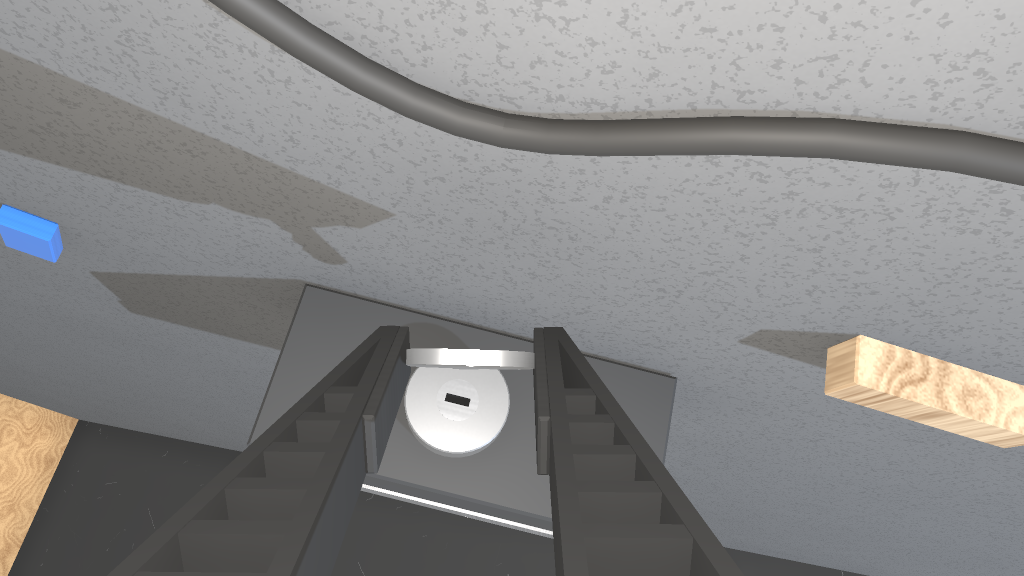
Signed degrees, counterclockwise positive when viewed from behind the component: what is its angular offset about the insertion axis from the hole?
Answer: +12.9

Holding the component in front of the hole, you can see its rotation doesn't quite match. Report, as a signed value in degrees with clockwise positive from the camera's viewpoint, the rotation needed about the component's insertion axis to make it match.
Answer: +12.9 degrees

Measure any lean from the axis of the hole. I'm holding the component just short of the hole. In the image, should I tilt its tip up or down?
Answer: Down

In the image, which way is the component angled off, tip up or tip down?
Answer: Tip up

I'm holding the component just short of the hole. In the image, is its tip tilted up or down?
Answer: Up
